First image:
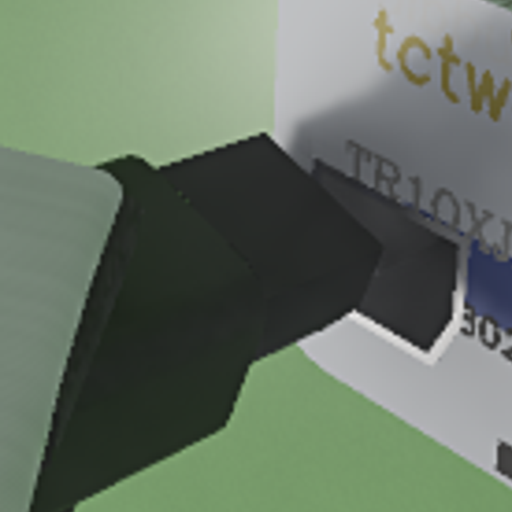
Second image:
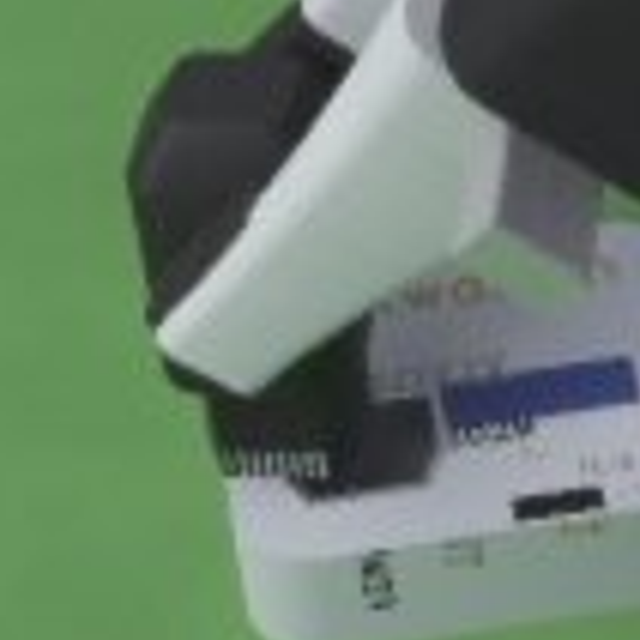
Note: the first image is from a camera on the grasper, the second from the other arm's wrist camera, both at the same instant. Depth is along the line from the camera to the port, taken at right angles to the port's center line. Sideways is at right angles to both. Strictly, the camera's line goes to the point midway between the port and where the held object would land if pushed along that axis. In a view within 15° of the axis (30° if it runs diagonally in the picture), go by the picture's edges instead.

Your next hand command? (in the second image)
Swing the held connector's tail end 4° closer to the camera, pivoting on its tip. Roll it 16° counterclockwise, as seen from its tail end. Move the held connector 7.3 mm right. Then slide it straight in.
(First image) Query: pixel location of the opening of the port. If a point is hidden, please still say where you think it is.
(384, 267)
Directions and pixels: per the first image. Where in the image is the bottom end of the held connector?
(305, 237)
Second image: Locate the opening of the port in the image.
(361, 447)
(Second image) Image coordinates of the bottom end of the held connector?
(288, 440)
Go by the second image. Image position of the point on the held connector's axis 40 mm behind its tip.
(239, 138)
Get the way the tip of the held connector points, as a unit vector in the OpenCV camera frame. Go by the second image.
[0.02, 0.74, 0.68]
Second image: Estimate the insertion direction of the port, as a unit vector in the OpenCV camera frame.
[-0.01, 0.69, 0.73]
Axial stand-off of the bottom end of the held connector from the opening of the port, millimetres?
2.2 mm
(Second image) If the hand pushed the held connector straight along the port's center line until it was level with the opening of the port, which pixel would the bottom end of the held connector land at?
(290, 454)
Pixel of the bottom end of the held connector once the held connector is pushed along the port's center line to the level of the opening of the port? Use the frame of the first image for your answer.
(325, 228)
